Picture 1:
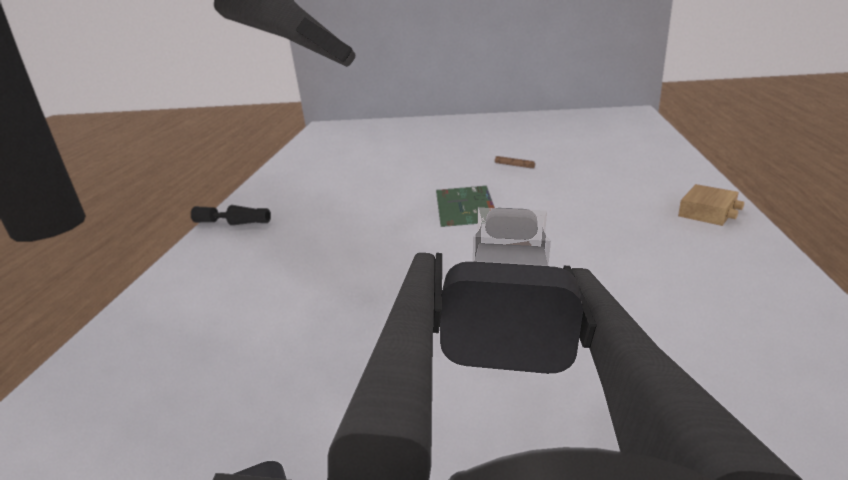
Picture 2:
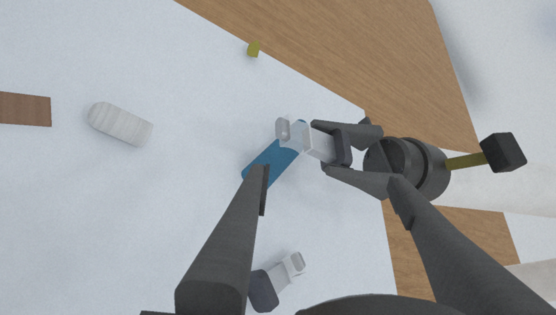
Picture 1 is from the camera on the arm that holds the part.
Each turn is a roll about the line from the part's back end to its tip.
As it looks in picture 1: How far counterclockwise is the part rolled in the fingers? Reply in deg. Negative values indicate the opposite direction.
6
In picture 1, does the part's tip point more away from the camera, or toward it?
Away
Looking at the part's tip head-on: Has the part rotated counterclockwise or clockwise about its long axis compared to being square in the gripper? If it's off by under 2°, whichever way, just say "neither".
Clockwise
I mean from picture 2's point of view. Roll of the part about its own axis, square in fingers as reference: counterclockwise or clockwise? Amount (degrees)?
Clockwise, 6°
